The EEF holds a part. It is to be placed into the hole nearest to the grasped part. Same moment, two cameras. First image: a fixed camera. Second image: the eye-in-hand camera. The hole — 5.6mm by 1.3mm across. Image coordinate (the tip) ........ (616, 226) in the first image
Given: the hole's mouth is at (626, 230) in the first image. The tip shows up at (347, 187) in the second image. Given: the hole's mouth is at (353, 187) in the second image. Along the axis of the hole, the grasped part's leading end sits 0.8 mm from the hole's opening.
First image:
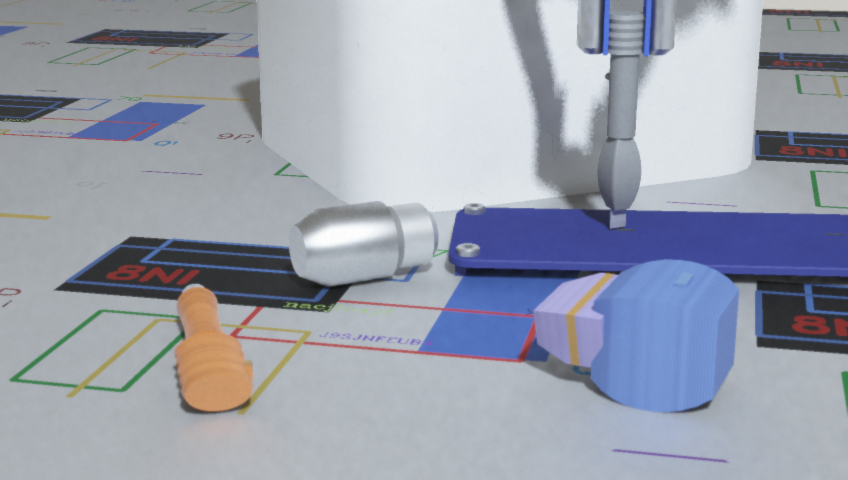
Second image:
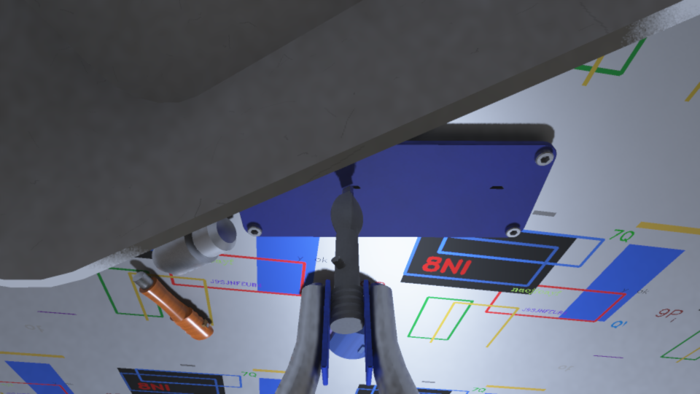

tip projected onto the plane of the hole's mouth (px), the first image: (616, 229)
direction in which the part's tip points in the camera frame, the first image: [0.00, 0.95, 0.31]

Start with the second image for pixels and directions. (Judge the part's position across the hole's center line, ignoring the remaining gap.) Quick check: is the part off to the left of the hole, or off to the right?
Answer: It's off to the left.

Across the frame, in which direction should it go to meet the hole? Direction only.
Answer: right
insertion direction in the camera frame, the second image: [0.00, -0.65, 0.76]
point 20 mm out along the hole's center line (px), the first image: (629, 163)
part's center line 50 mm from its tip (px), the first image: (624, 55)
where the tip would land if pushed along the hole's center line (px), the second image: (347, 186)
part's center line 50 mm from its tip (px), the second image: (347, 291)

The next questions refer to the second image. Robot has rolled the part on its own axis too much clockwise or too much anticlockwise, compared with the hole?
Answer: anticlockwise

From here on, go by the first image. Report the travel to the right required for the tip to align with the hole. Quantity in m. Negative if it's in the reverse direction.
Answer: 0.003
